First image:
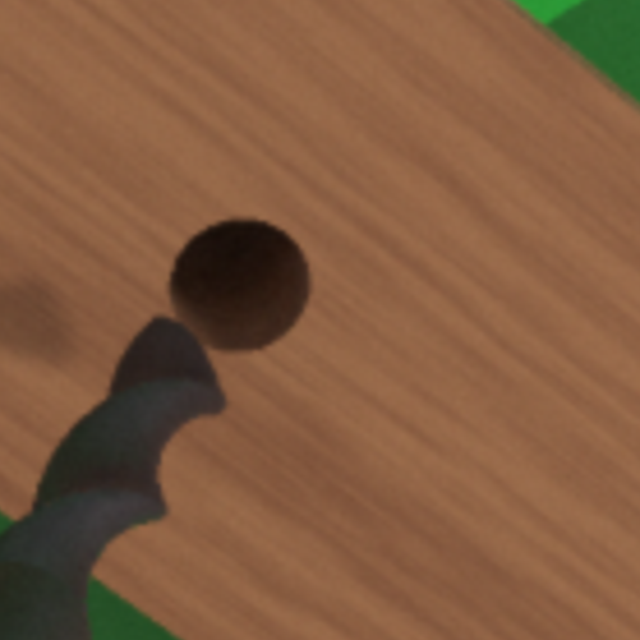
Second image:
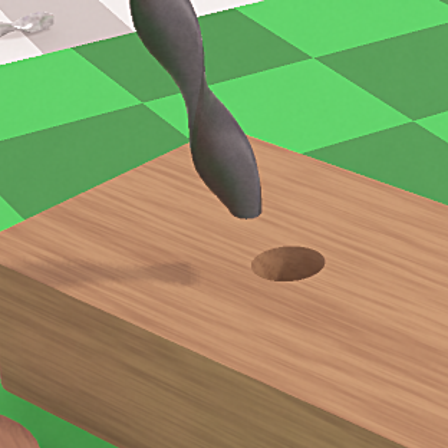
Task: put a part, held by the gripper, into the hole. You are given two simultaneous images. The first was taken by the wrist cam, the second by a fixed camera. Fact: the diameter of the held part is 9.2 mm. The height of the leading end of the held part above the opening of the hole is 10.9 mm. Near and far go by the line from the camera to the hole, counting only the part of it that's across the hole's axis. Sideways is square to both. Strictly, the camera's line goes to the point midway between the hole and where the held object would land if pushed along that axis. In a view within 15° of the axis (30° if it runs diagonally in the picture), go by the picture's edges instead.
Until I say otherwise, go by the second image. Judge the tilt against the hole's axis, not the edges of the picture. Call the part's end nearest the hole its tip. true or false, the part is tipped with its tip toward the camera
true
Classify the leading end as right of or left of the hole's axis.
Left
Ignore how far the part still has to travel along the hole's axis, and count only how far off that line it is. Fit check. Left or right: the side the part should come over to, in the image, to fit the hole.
Right
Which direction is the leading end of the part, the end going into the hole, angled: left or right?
right
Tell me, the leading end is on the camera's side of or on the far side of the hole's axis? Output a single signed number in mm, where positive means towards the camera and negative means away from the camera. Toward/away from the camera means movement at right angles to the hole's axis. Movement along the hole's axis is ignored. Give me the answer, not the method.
2.1
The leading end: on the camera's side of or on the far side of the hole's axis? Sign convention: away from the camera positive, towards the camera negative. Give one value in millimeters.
-2.1
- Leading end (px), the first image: (184, 364)
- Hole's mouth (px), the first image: (239, 286)
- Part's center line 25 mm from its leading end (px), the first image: (115, 474)
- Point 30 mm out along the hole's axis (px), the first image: (289, 416)
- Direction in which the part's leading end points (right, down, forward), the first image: [0.29, -0.35, 0.89]
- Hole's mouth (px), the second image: (288, 263)
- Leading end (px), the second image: (245, 210)
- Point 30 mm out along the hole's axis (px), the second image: (274, 86)
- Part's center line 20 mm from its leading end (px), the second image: (196, 94)
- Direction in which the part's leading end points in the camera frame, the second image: [0.32, 0.82, 0.48]
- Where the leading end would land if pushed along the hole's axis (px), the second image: (251, 272)
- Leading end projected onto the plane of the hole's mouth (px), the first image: (171, 319)
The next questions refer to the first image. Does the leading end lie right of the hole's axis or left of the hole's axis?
Left
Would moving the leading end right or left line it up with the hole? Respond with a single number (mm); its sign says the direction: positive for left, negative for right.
-6.2
